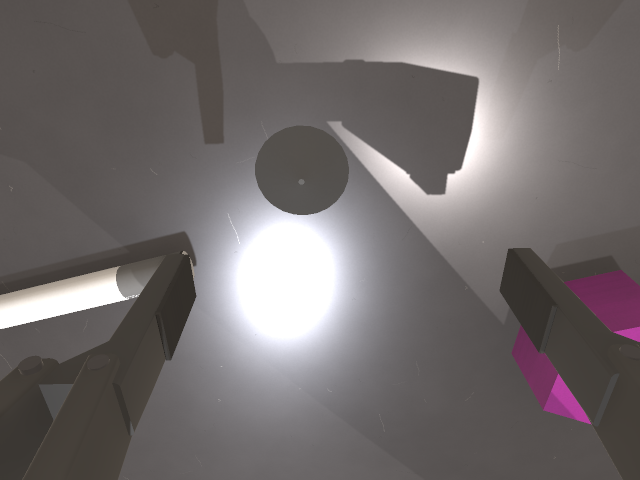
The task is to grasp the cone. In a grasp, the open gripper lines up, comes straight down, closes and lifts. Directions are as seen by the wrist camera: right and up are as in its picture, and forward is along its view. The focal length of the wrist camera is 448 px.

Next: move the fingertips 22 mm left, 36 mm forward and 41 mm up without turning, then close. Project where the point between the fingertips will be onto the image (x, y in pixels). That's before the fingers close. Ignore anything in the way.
(290, 168)

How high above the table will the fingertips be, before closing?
4 mm

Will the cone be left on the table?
Yes

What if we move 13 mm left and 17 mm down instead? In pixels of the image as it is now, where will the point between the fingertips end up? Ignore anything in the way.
(309, 323)

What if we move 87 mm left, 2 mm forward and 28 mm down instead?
(95, 352)

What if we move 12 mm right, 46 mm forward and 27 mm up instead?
(368, 203)

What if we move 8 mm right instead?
(371, 272)

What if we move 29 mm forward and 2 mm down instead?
(343, 272)

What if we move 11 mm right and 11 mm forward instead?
(376, 270)

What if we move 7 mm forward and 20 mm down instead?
(346, 327)
